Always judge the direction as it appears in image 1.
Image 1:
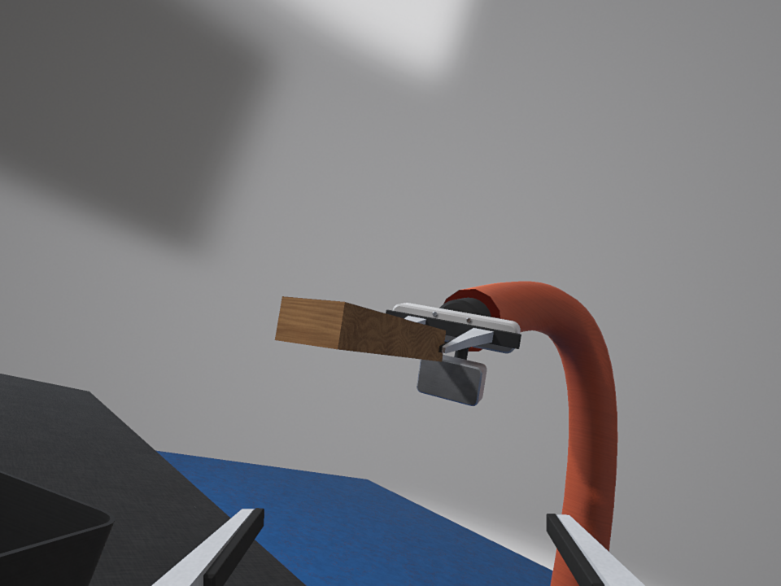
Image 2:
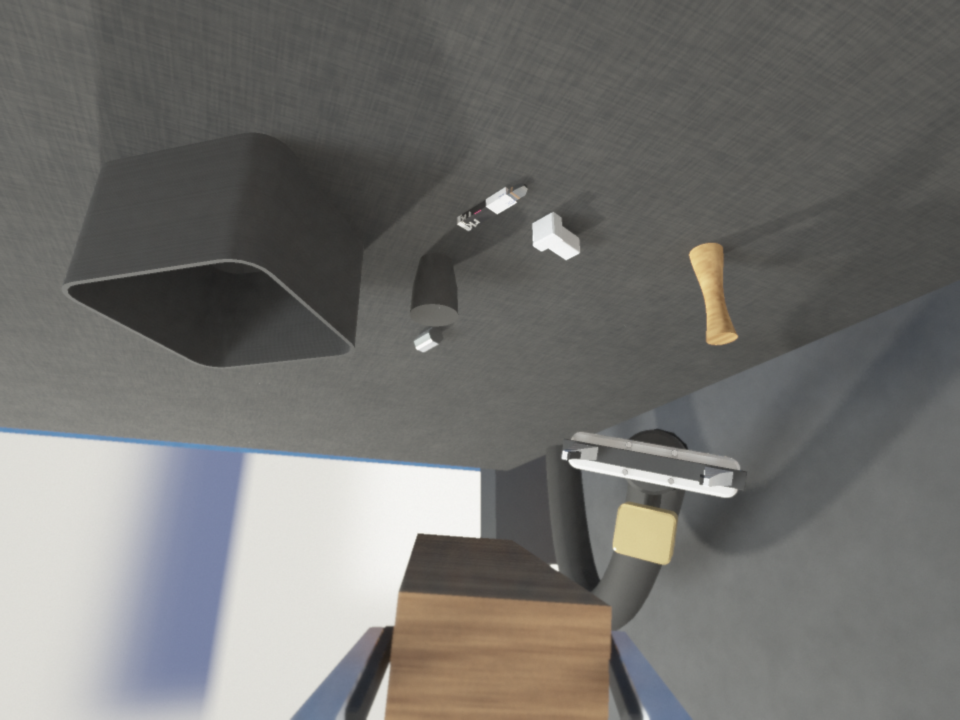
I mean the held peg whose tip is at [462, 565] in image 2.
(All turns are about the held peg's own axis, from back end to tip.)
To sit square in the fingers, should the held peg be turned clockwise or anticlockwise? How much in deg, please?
Clockwise, 4°
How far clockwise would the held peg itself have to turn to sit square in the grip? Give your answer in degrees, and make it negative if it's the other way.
+4
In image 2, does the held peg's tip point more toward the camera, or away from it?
Away
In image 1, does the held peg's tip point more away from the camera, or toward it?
Toward
